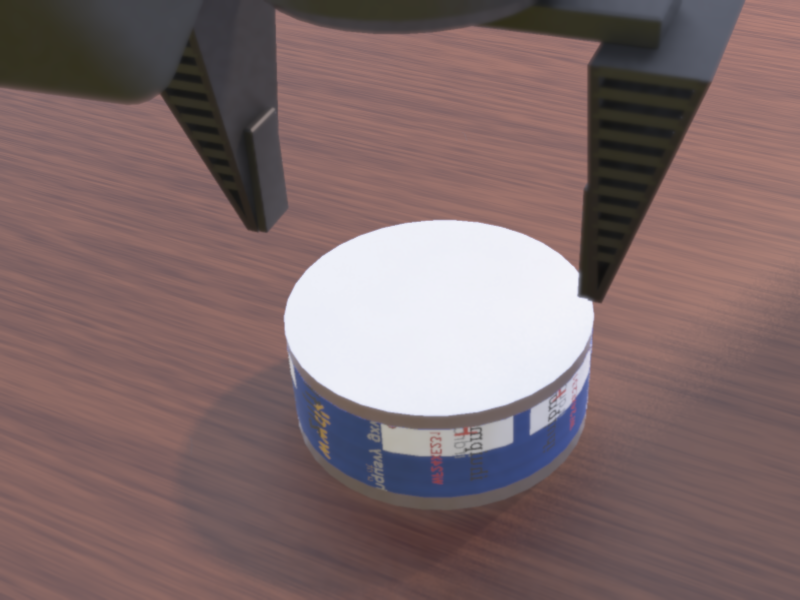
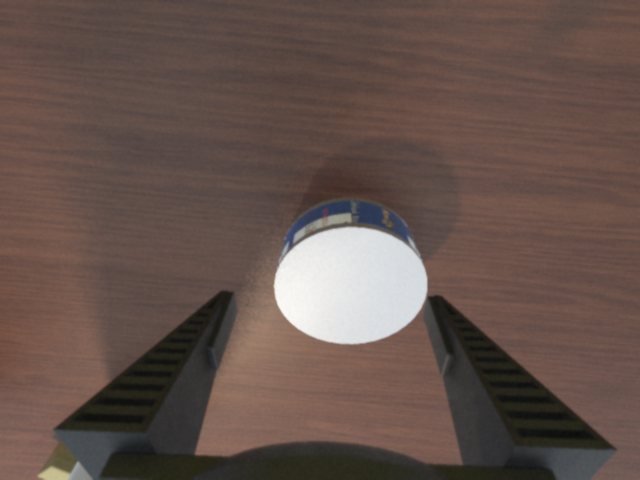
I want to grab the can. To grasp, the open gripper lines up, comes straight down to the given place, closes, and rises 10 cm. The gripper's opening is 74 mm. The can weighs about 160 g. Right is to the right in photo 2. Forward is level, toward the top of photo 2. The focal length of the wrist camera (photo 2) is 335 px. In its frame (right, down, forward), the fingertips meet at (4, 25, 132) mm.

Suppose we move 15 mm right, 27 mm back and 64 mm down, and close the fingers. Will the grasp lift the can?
No

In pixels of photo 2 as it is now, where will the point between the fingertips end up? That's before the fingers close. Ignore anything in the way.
(355, 262)

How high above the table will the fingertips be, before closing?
16 mm
